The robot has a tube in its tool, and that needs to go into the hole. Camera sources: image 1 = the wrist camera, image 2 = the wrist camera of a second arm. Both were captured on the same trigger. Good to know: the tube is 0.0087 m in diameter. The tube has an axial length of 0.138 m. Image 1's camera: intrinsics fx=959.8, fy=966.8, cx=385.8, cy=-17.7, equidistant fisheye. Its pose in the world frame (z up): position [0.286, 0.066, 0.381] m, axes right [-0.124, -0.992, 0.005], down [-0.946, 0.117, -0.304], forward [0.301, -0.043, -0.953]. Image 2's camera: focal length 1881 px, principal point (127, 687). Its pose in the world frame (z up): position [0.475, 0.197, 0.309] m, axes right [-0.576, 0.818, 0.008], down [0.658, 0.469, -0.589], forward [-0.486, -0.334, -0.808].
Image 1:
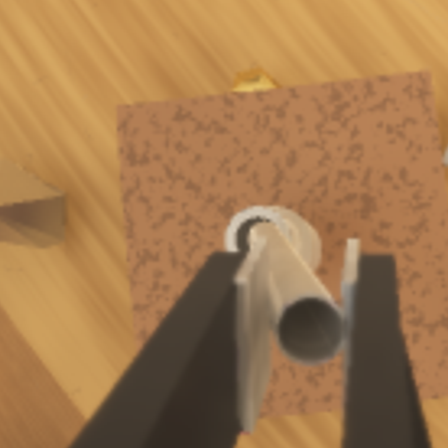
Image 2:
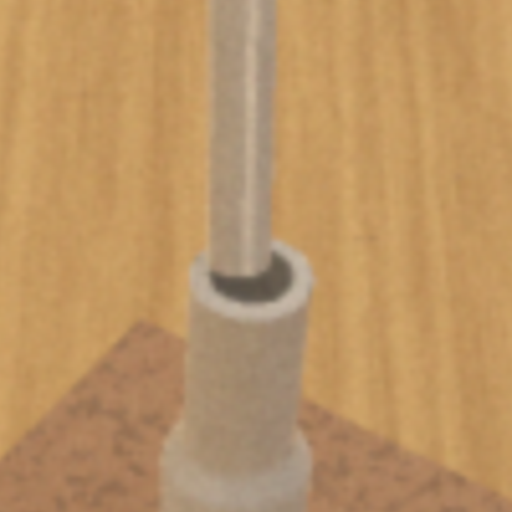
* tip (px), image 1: (265, 238)
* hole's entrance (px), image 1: (257, 239)
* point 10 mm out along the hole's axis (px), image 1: (252, 237)
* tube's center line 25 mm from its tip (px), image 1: (269, 246)
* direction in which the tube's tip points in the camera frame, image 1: [-0.16, 0.18, 0.97]
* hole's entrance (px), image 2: (251, 275)
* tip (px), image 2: (239, 261)
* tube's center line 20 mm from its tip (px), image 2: (241, 126)
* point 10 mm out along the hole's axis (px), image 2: (256, 218)
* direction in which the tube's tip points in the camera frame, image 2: [0.03, 0.73, 0.68]
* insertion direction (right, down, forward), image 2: [-0.01, 0.59, 0.81]
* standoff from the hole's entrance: 1.5 mm
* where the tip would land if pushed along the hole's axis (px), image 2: (238, 269)
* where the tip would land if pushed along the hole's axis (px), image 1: (265, 238)
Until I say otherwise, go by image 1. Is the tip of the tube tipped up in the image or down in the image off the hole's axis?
up
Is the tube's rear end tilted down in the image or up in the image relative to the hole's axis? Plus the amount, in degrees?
7 degrees down
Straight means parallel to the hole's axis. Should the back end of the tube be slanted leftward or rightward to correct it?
It should be slanted leftward.
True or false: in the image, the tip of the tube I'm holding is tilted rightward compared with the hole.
False
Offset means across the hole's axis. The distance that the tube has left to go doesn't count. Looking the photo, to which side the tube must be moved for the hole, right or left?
Left
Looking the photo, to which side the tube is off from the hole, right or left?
Right
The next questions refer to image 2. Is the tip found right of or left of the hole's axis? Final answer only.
left
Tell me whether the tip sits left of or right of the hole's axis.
left
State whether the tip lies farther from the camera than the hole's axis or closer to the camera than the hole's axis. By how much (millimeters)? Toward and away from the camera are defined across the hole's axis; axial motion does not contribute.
1.0 mm farther
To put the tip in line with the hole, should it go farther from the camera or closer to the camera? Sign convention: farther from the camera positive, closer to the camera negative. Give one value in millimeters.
-1.0
